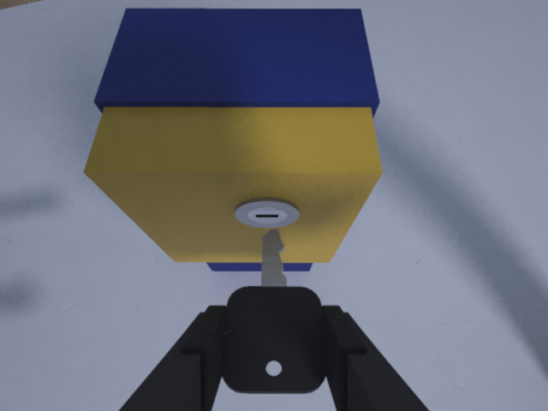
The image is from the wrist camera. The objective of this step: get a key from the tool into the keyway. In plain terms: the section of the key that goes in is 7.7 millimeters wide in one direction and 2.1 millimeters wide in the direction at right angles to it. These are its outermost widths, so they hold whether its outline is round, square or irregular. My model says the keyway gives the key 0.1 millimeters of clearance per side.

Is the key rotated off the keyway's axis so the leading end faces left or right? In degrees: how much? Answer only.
Right, 0.4 degrees
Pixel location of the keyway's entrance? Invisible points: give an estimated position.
(267, 215)
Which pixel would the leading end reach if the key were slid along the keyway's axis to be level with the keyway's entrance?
(274, 213)
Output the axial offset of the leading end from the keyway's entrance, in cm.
0.7 cm
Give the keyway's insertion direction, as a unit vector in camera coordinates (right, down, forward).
[0.00, -0.90, 0.44]
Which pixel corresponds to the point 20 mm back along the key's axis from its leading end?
(274, 287)
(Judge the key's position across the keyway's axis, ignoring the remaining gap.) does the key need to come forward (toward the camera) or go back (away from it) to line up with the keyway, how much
back, 2 mm
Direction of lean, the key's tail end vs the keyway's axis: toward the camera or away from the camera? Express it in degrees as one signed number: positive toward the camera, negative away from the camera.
13.8
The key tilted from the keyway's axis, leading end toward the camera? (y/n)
No
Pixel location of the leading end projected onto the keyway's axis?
(266, 233)
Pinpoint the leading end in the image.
(274, 231)
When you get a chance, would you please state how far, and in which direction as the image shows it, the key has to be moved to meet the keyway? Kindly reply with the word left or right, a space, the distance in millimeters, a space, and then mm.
left 3 mm
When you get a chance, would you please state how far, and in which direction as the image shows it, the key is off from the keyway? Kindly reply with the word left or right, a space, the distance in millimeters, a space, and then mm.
right 3 mm
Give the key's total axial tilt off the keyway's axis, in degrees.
13.8 degrees
